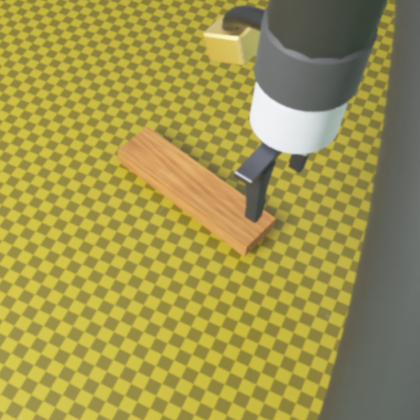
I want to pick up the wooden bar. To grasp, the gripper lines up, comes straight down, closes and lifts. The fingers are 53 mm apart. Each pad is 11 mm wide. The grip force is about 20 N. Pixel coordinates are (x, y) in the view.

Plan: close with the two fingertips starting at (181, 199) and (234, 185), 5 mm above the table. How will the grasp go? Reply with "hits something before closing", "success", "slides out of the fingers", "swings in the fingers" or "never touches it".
hits something before closing
